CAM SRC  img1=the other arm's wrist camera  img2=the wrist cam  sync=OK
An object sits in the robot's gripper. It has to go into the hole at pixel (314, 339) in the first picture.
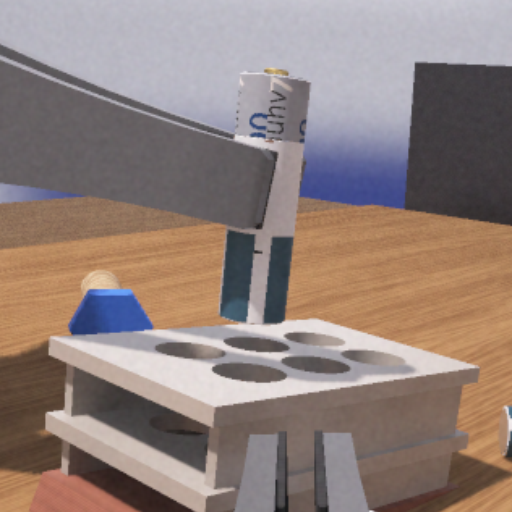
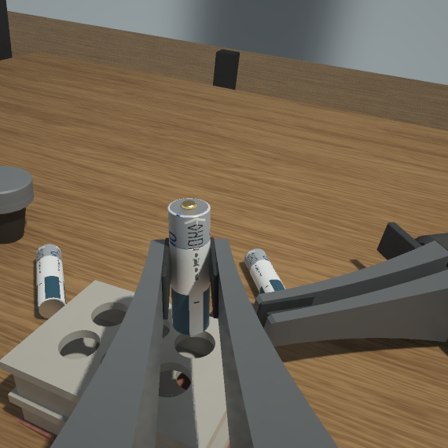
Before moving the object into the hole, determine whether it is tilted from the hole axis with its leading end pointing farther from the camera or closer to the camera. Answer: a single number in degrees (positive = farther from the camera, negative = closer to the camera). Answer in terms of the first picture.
0
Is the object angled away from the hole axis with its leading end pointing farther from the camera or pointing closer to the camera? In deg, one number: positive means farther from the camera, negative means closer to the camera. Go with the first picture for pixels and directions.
0
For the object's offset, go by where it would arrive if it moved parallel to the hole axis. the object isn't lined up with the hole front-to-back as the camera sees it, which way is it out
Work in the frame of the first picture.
forward, toward the camera
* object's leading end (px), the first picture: (251, 318)
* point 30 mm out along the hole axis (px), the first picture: (328, 224)
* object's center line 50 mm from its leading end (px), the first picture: (275, 76)
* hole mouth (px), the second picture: (79, 344)
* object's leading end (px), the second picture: (190, 323)
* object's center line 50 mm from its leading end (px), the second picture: (189, 206)
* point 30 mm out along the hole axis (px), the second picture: (69, 281)
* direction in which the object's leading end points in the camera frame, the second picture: [0.00, 0.89, 0.45]
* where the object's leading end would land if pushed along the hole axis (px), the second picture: (191, 345)
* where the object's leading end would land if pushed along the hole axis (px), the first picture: (246, 370)
